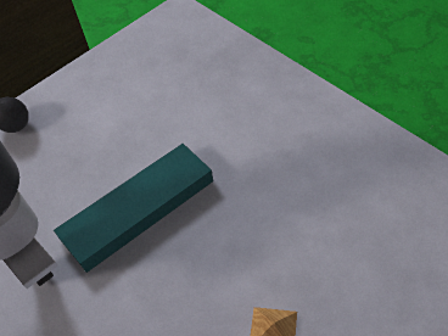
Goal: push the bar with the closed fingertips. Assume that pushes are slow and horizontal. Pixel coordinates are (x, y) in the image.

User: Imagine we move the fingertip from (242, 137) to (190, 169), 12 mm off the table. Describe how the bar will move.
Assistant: It slides along with almost no turn.
